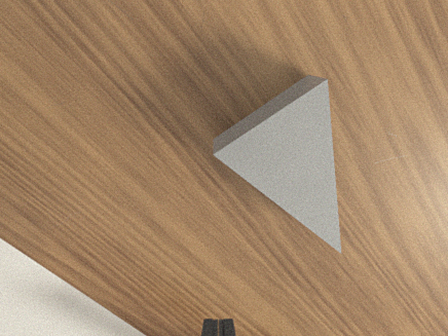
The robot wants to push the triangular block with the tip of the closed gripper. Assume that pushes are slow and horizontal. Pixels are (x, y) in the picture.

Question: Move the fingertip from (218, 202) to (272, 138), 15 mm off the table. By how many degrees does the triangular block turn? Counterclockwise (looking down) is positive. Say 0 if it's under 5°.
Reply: -33
